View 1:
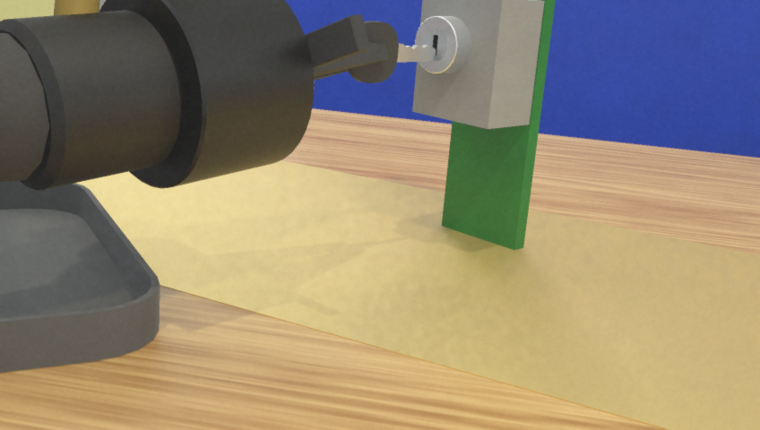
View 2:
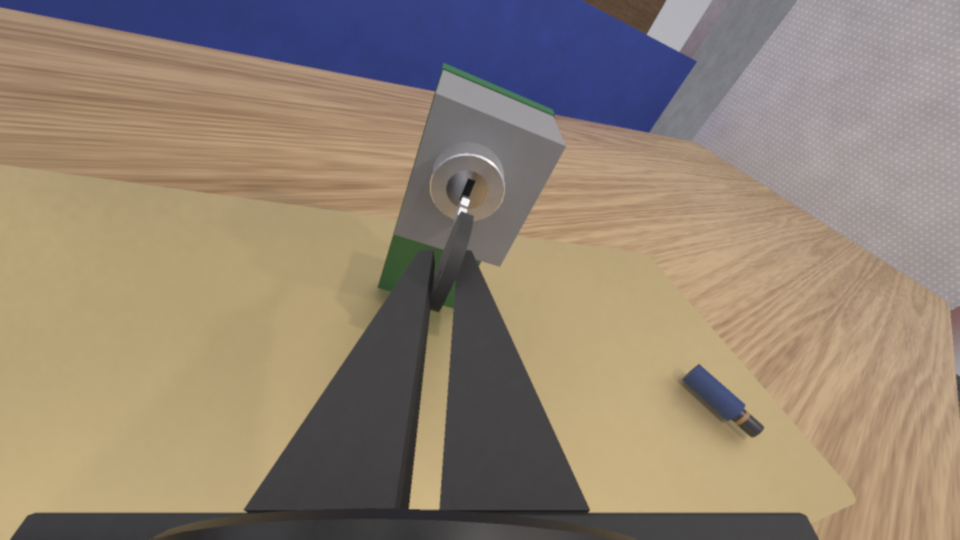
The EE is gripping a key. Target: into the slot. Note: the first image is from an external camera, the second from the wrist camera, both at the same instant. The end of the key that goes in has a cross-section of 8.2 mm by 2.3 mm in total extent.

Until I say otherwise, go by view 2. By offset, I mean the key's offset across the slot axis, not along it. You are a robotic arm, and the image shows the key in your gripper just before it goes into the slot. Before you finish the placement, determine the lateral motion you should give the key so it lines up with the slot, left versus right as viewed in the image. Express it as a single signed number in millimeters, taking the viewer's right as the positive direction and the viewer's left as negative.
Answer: +0.7 mm
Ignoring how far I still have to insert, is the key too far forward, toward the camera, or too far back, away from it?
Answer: It's too far back.
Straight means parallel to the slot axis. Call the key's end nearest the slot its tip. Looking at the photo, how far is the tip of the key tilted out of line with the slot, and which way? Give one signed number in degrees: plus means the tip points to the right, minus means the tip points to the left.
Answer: 5°
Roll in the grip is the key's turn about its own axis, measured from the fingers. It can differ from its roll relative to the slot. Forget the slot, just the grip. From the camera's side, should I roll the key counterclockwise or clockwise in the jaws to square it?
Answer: counterclockwise
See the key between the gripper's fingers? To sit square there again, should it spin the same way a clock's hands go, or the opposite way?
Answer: It should spin the opposite way to a clock's hands, by 22°.
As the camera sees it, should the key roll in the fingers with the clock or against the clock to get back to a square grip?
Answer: against the clock
